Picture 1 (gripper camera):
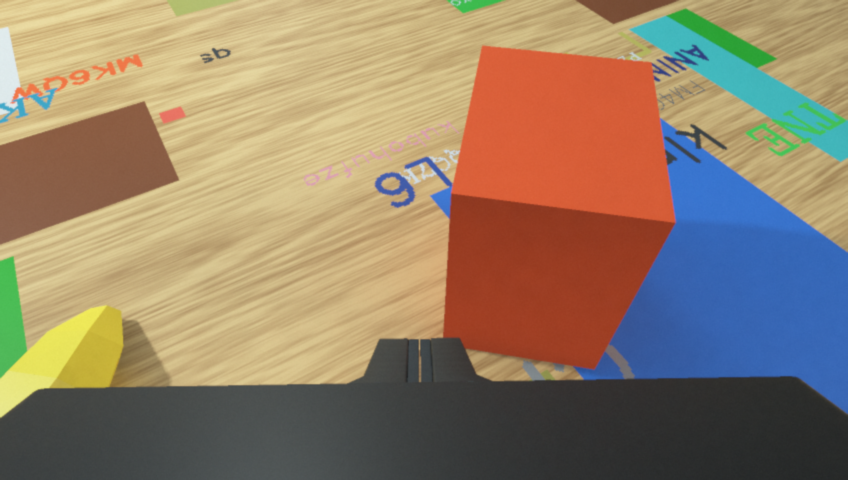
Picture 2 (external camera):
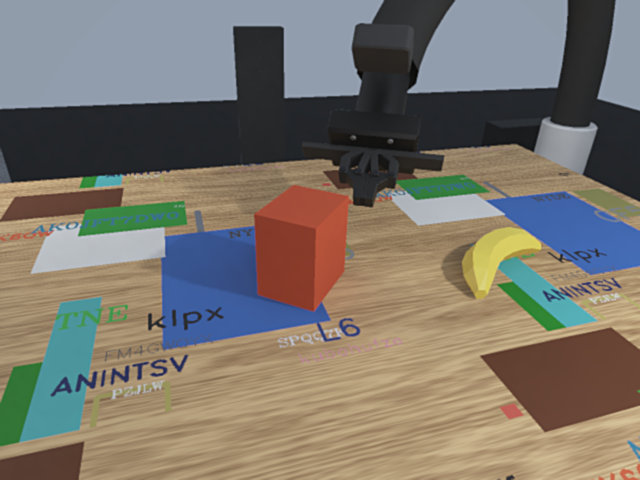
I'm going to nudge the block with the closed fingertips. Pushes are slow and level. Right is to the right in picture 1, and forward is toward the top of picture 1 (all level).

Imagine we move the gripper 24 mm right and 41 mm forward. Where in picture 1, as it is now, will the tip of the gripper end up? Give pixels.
(510, 229)

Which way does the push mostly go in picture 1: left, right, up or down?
up

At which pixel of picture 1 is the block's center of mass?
(540, 212)

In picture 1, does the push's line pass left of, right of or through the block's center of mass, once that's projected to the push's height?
Through it

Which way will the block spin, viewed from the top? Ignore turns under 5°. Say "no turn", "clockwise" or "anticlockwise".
no turn
